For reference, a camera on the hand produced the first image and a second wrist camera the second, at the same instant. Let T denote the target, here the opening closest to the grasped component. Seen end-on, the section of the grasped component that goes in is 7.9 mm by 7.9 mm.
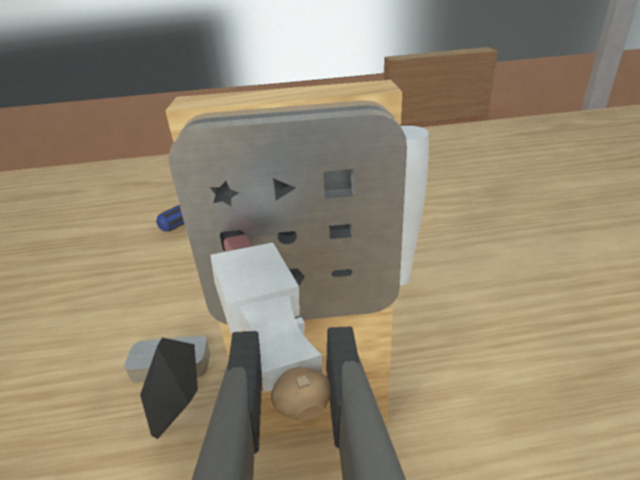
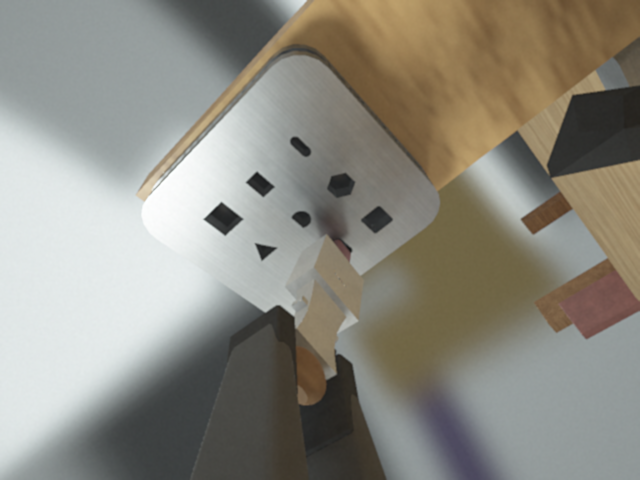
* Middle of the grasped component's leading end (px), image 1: (236,246)
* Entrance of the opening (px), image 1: (233,241)
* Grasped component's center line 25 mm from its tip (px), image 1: (256,289)
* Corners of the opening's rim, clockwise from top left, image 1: (218,231), (243,229), (247,250), (223,252)
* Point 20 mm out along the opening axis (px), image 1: (226,278)
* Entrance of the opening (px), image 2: (337,250)
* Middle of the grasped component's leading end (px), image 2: (336,252)
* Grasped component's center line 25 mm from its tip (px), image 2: (326,287)
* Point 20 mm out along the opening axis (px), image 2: (344,288)
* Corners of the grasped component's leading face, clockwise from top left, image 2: (320,250), (338,237), (353,255), (334,267)
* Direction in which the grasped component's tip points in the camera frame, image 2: [0.15, -0.37, 0.92]
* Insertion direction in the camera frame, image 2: [-0.06, -0.56, 0.82]
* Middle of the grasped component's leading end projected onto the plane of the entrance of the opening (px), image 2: (335,248)
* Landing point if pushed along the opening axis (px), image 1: (237,241)
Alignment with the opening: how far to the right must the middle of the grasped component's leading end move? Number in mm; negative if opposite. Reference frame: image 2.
0.5
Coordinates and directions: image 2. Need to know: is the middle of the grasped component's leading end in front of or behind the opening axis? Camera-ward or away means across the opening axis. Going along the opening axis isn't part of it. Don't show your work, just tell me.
In front
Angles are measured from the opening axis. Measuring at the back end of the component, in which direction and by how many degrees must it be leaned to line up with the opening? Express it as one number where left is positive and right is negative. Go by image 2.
-10.1°
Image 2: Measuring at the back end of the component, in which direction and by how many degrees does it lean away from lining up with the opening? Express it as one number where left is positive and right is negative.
+10.1°
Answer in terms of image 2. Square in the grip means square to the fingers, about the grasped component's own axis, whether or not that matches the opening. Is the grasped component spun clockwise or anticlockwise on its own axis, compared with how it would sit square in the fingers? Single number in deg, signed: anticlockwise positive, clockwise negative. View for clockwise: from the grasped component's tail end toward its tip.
0.3
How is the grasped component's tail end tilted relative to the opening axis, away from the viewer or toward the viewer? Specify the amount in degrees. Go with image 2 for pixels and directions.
14.4 degrees toward
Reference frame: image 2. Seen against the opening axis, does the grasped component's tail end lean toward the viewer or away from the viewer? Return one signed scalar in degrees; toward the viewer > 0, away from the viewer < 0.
14.4
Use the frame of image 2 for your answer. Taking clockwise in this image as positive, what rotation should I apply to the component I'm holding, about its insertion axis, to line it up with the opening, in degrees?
-3.9°
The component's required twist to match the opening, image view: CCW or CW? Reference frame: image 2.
CCW
